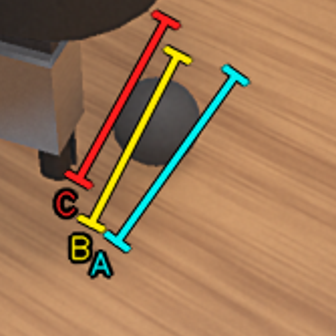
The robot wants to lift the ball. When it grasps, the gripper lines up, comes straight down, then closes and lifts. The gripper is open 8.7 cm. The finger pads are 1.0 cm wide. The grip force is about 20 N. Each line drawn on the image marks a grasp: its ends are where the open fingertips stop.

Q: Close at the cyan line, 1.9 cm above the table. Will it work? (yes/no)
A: no
